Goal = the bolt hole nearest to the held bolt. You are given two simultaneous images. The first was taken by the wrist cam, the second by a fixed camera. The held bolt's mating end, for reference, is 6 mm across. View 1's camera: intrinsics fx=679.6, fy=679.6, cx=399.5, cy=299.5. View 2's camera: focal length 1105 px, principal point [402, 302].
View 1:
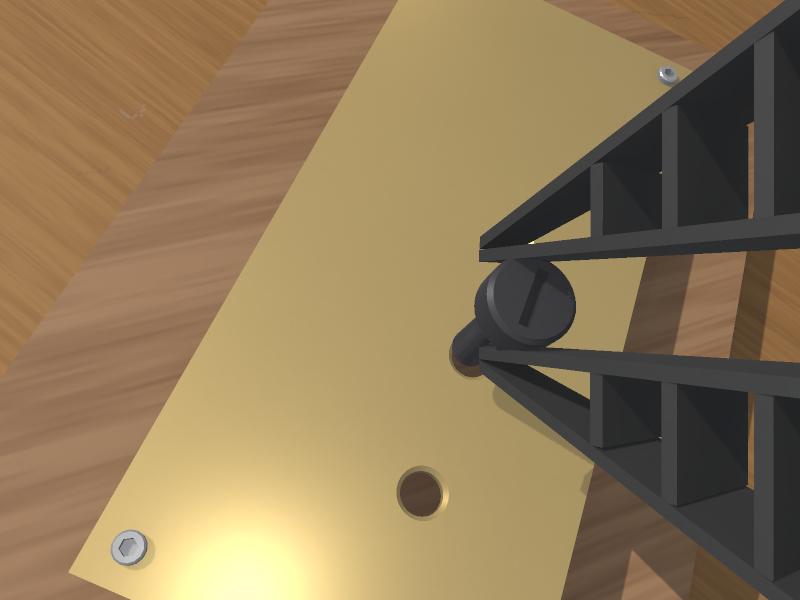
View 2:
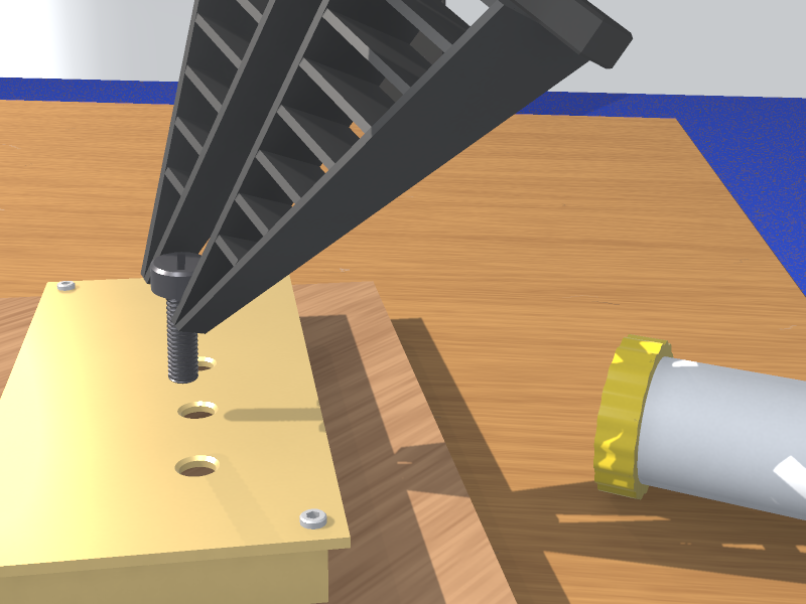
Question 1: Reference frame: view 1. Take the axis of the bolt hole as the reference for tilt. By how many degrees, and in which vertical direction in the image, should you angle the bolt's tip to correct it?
5° down
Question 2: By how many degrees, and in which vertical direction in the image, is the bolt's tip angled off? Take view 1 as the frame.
5° up
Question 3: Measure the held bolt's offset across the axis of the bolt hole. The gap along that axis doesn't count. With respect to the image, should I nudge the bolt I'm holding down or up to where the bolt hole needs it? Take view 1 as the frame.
up
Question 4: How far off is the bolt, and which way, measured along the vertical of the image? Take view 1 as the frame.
1.8 mm toward the bottom
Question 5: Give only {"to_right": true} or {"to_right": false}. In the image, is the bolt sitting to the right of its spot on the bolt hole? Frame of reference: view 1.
{"to_right": false}
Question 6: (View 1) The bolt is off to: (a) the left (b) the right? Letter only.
a
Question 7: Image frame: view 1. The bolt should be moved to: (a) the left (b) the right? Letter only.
b
